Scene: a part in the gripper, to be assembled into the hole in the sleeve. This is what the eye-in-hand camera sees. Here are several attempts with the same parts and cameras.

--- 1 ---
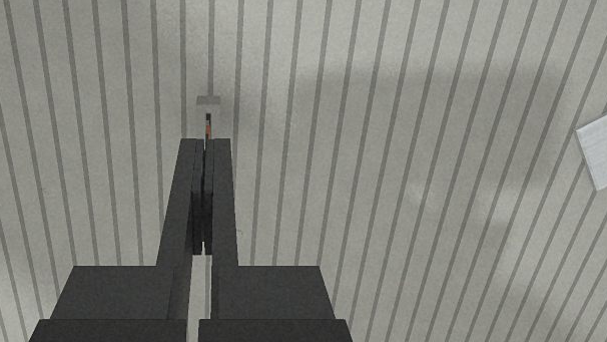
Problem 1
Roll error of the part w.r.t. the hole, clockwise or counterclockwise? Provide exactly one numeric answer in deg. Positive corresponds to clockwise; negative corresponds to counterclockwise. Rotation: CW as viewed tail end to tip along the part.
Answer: 0
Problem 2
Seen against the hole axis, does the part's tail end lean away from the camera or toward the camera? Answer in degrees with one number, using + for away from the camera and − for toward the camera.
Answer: 0
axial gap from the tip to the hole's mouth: 5 mm

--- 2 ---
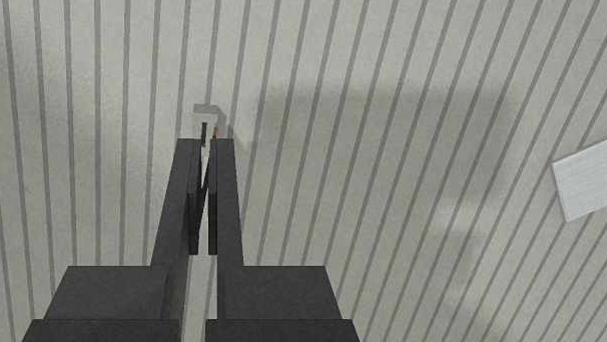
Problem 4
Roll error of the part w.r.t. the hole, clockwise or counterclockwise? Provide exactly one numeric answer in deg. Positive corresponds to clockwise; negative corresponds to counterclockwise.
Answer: +1
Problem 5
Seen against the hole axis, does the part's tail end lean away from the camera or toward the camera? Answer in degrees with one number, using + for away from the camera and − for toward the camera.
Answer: -1
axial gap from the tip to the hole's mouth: 3 mm

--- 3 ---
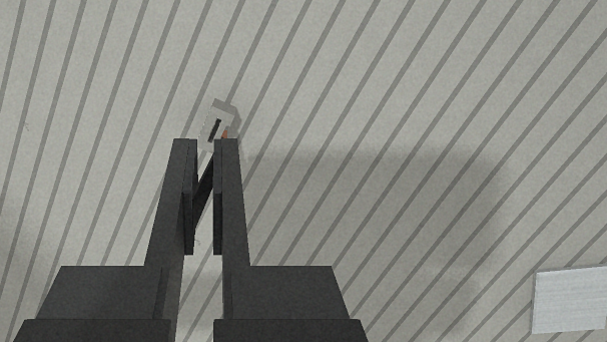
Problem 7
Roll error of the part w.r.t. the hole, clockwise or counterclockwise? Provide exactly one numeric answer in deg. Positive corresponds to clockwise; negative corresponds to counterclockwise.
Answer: -22
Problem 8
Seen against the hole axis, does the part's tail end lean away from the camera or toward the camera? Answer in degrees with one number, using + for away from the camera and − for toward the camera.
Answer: -1
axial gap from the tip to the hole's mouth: 2 mm

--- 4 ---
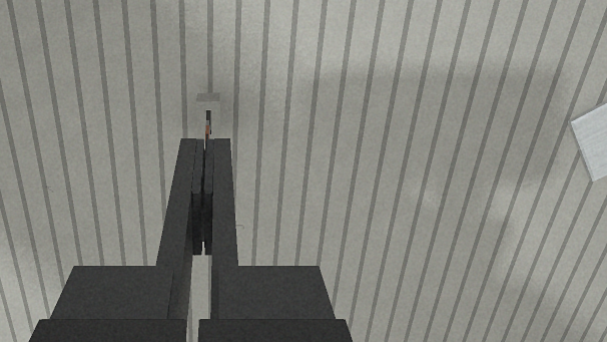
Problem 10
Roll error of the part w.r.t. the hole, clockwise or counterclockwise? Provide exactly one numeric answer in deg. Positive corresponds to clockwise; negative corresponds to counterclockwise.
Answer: +1
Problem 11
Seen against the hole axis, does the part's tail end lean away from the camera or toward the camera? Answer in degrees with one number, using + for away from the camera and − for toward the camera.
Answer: 0
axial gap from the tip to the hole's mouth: 8 mm

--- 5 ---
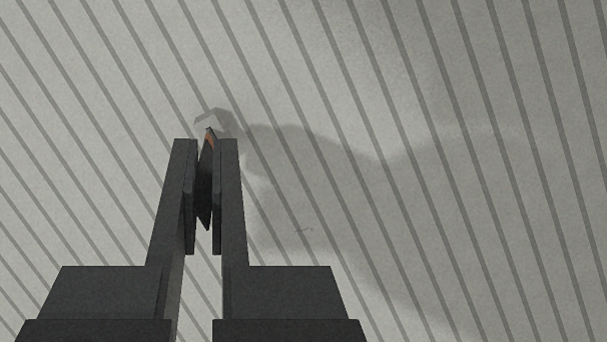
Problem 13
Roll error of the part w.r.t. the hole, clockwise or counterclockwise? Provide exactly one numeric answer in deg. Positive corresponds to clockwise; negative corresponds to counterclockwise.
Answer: 0
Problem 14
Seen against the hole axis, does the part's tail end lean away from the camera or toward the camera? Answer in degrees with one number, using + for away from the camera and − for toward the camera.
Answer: 0
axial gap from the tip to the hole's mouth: 0 mm

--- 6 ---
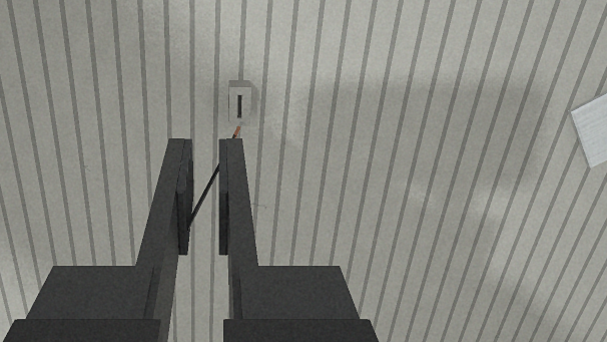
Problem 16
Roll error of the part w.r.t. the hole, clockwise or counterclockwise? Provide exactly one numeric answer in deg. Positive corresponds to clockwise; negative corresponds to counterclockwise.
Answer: +22
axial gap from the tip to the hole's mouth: 22 mm
